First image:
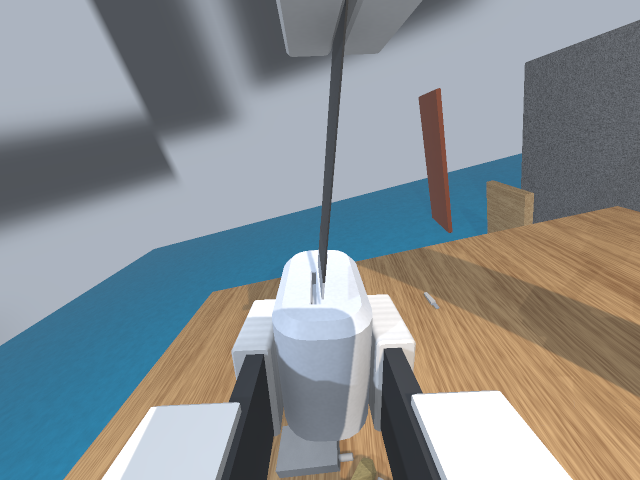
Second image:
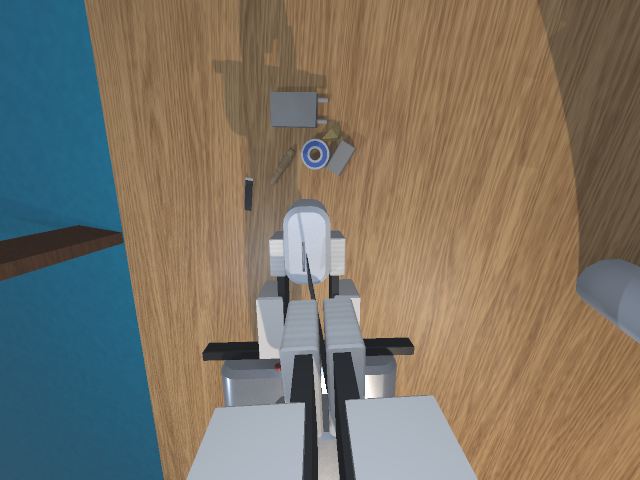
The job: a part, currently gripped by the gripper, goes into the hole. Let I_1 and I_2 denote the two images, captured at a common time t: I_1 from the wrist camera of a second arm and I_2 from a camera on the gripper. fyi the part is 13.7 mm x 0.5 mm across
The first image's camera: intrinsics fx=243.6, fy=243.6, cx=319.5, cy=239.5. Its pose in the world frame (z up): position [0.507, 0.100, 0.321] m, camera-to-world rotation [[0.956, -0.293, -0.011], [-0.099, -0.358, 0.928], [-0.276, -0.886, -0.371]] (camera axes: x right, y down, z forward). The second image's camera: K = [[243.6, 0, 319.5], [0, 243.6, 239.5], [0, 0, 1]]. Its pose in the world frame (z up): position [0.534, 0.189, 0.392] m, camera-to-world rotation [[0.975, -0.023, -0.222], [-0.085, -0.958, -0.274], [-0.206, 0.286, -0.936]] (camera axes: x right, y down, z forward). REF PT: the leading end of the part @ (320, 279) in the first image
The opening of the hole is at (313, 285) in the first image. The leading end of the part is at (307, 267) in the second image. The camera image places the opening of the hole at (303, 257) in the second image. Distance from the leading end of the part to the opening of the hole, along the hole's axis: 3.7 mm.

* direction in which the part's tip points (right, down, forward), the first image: [-0.06, 0.89, 0.44]
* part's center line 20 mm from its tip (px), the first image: (326, 190)
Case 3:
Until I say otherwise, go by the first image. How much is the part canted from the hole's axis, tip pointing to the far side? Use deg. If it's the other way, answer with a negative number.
5
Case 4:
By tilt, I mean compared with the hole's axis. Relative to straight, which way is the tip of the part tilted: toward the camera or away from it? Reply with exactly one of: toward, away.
away
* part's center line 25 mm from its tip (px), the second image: (312, 298)
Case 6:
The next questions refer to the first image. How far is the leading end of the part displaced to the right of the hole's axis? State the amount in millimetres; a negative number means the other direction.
1.6
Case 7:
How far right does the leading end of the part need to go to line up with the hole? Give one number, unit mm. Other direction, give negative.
-1.6
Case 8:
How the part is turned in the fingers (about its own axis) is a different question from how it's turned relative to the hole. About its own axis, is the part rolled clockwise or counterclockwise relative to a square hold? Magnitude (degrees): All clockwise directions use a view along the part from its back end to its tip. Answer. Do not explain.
0°
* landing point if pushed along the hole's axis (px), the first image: (321, 293)
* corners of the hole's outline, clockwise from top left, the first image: (311, 271), (316, 271), (316, 303), (311, 303)
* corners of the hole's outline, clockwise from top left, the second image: (302, 242), (304, 242), (305, 271), (302, 271)
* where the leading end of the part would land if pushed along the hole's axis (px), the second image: (307, 264)
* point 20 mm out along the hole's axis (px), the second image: (302, 274)
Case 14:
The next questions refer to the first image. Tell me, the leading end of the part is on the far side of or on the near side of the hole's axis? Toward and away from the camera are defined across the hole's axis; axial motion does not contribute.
near side
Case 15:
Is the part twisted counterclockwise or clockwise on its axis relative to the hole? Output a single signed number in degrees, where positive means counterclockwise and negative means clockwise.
2
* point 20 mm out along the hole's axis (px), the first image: (309, 203)
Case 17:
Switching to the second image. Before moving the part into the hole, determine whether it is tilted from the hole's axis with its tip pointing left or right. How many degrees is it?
left, 6°
